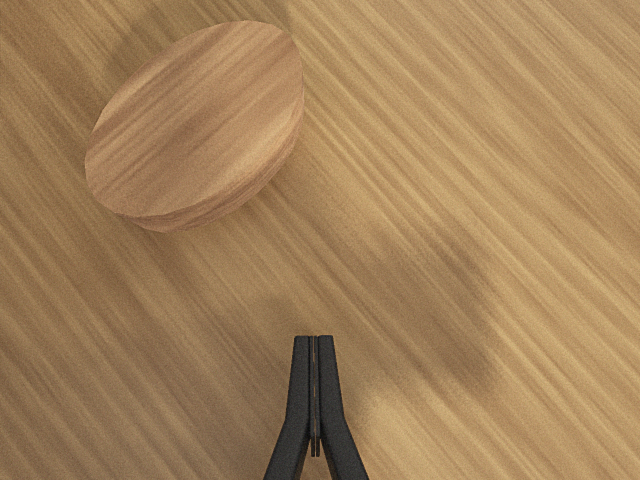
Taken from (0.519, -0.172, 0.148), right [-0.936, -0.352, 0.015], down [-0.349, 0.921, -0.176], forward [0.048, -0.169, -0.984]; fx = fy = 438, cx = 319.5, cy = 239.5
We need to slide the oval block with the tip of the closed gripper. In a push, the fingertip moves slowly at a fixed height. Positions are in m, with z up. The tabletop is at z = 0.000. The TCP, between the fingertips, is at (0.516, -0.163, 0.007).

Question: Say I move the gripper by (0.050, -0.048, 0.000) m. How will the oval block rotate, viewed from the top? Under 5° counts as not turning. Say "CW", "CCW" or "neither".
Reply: neither

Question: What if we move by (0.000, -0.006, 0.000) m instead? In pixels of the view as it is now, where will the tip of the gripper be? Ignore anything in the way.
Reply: (320, 331)

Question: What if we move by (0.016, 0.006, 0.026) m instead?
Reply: (246, 357)
